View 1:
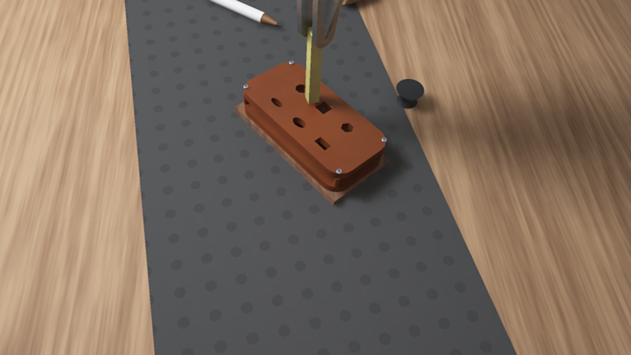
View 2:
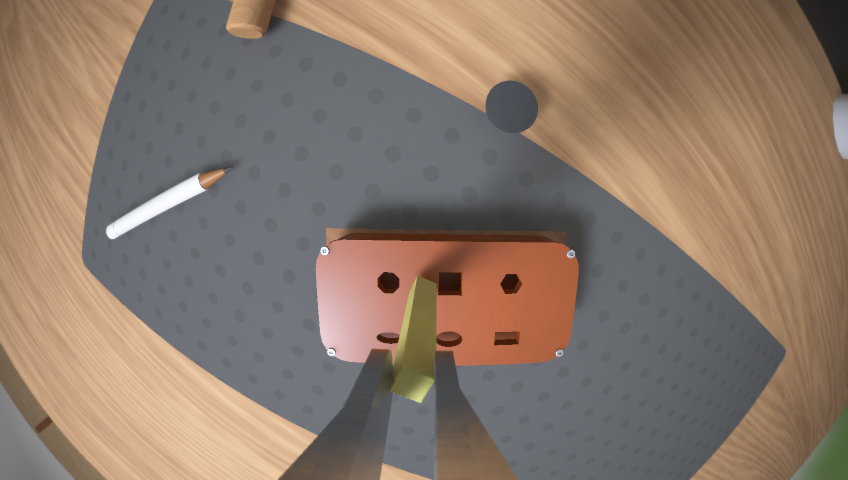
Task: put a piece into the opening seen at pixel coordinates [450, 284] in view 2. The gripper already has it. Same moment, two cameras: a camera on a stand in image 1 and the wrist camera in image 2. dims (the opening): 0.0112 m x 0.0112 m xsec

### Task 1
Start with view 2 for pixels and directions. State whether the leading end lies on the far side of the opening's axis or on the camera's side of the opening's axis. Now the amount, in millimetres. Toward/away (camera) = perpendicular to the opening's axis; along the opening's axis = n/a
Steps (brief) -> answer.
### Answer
View 2: leading end at (422,287), opening at (450,284)
View 1: leading end at (312,99), opening at (323,107)
Let g be the gap along the axis, d the offset away from view 2's camera, and s the offset to the right in view 2
s ≈ -13.3 mm
In view 2 it looks -0.6 mm out along the axis: 0.28 g + 0.95 d + 0.14 s = -0.6
In view 1 it looks 5.4 mm out along the axis: 0.7 g - 0.57 d - 0.43 s = 5.4
Solving: g = 0.5 mm, d = 1.2 mm
So: Far side, 1.2 mm
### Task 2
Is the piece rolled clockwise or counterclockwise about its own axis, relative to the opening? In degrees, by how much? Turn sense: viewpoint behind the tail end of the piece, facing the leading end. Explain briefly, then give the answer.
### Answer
Across its leading end, its midline runs from (414,284) to (431,291)
Matched to the opening, that would run from (413,287) to (432,288)
So it's rolled about 24° clockwise
So: Clockwise, 24°
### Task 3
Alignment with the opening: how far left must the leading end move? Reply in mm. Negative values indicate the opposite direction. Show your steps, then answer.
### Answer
Leading end at (422,287), opening at (450,284)
Gap along the axis ≈ 0.5 mm
Pushed straight in, it lands at (422,287)
Its miss has a component of 27.9 px left
Scale that way ≈ 2.09 px/mm
Offset = 27.9 / 2.09 = 13.3 mm
So: -13.3
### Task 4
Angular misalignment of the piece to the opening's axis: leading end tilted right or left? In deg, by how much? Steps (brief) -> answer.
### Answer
Leading end at (422,287)
50 mm back along its center line: (417,338)
If it were straight, that would be at (418,329)
The difference has a component of 2.4 px left
At about 2.95 px/mm, that's 2.4 / 2.95 = 0.8 mm
Its tail end leans asin(0.8 / 50) = 1° that way, so its leading end points right
So: Right, 1°
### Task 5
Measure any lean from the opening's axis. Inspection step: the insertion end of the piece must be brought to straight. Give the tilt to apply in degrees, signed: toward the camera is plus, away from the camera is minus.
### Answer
-4°
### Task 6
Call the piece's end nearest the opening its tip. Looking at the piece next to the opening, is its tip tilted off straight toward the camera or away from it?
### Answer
Its tip is tilted off toward the camera.
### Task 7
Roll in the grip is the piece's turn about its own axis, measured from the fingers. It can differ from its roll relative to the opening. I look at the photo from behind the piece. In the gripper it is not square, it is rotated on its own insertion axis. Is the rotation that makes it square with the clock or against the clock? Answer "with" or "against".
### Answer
against
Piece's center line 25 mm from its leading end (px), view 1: (313,79)
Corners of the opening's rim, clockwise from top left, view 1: (314,106), (324,101), (332,108), (323,114)
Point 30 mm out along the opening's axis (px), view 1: (327,82)
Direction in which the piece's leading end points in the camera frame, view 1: [-0.04, 0.56, 0.83]
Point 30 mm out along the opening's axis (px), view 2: (454,304)
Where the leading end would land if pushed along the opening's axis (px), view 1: (312,100)
